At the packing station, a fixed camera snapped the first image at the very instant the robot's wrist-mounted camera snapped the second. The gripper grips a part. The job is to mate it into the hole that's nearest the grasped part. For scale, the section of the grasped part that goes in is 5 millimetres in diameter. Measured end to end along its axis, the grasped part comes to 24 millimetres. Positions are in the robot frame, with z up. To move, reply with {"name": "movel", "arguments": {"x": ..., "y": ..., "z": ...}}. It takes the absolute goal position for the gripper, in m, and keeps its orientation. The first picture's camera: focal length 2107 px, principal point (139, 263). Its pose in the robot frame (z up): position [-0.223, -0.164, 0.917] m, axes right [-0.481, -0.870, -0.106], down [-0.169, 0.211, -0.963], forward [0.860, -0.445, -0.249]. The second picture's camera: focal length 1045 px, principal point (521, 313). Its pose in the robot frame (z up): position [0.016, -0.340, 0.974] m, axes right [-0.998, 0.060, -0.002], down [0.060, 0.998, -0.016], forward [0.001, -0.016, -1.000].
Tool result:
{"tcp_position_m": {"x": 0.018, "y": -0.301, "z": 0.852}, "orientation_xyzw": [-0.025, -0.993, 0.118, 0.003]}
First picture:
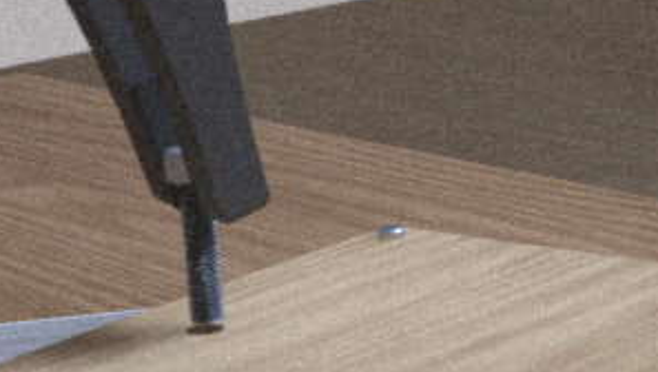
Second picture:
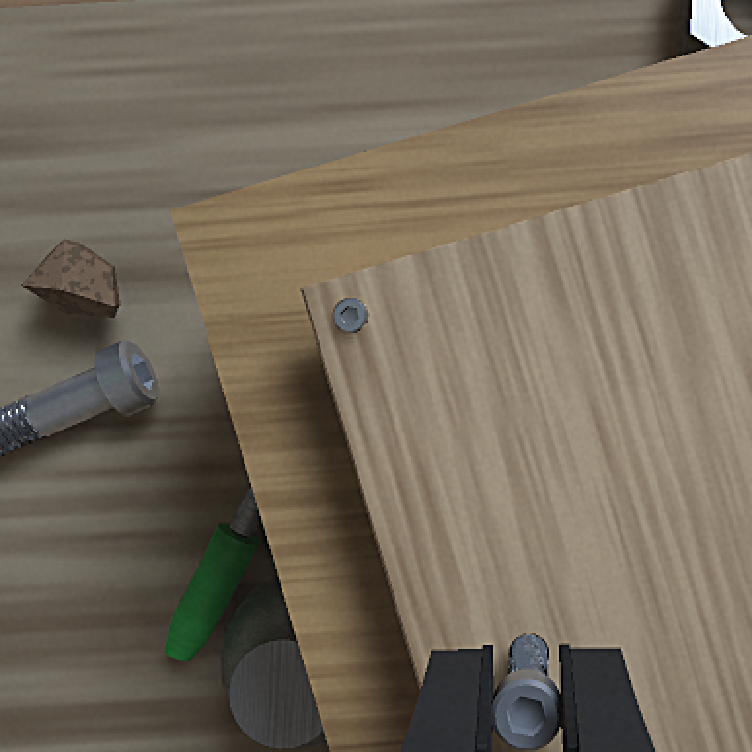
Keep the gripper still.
{"name": "movel", "arguments": {"x": 0.018, "y": -0.301, "z": 0.852}}
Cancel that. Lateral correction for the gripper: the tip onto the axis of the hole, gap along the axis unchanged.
{"name": "movel", "arguments": {"x": 0.018, "y": -0.300, "z": 0.852}}
